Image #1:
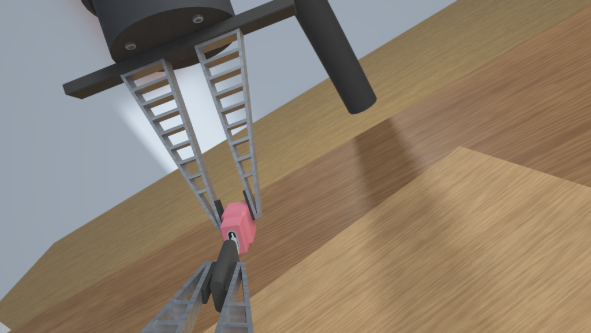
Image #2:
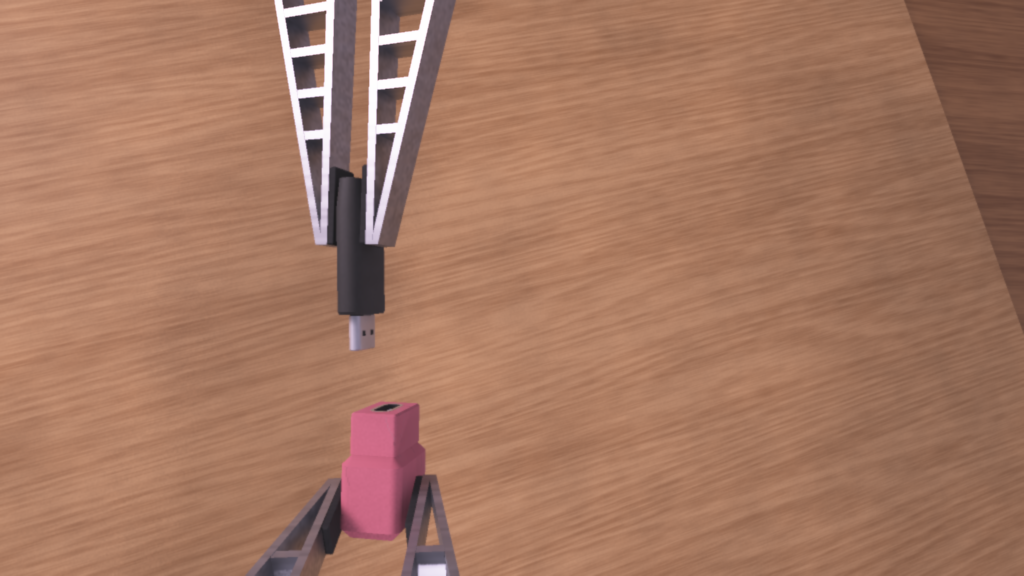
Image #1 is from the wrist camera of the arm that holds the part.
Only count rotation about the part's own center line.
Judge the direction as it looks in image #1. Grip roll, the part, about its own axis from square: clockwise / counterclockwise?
counterclockwise
